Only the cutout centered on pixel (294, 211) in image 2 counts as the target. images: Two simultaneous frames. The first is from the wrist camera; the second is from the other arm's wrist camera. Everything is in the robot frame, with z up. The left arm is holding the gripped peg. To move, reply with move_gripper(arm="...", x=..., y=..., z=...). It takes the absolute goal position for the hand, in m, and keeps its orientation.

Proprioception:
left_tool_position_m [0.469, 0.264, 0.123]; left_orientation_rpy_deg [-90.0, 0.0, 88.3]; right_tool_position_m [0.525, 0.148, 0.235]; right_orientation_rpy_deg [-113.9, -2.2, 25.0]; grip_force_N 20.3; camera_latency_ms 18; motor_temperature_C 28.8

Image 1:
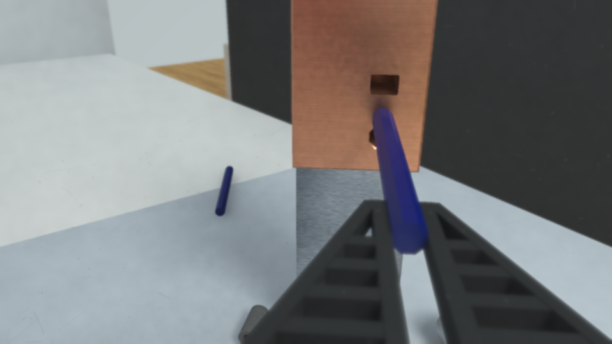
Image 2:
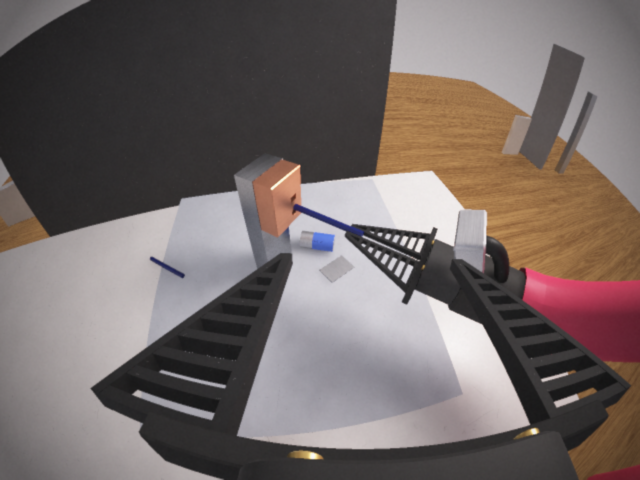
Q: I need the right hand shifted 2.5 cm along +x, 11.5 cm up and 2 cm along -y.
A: move_gripper(arm="right", x=0.550, y=0.128, z=0.350)

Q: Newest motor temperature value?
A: 28.8 C
